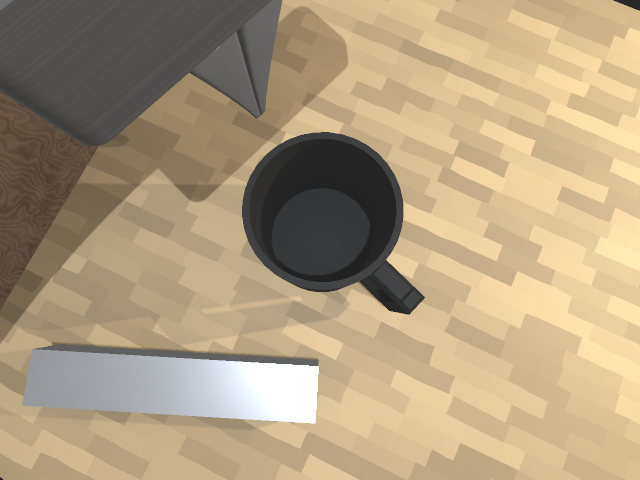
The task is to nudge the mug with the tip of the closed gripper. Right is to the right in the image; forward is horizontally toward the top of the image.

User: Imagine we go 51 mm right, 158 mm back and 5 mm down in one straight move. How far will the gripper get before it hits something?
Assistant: About 36 mm
